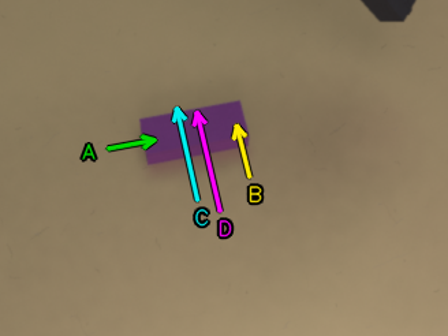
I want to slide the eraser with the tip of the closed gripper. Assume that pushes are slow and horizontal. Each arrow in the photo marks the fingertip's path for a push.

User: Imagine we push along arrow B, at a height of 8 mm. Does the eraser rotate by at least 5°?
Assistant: Yes
